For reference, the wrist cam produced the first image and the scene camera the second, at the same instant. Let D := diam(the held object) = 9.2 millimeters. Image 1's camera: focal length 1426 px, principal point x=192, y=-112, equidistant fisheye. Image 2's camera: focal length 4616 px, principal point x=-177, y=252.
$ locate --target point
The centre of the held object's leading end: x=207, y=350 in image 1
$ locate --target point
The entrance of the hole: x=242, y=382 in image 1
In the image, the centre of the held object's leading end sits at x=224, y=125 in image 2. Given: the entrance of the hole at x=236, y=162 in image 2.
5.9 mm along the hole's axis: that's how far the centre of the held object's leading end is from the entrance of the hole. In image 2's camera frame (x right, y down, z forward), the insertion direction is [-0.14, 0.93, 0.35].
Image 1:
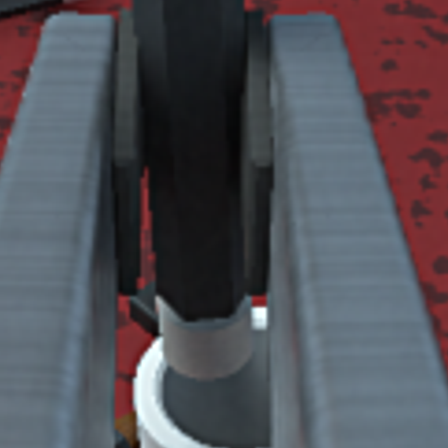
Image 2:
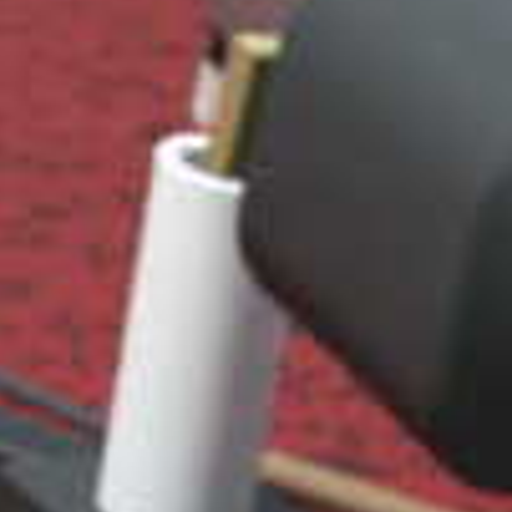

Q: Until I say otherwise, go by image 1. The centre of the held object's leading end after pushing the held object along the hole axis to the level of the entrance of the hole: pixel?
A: x=210, y=387

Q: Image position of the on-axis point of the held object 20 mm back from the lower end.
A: x=199, y=207

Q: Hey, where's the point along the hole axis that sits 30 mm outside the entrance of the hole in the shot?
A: x=233, y=169

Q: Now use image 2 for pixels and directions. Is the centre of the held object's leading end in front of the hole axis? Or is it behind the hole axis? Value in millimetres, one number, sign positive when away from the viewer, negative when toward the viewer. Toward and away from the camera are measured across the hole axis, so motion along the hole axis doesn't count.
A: -2.1

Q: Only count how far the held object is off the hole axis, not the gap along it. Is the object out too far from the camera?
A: No

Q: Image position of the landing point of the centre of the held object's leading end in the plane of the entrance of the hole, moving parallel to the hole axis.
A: x=217, y=163

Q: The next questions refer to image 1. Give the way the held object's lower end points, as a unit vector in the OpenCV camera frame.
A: [0.04, 0.86, 0.51]

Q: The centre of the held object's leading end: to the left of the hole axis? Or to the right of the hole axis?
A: left

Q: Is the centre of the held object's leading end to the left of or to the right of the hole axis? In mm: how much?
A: 3.4 mm left

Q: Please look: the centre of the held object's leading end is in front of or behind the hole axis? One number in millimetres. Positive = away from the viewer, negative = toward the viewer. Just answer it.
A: -0.4
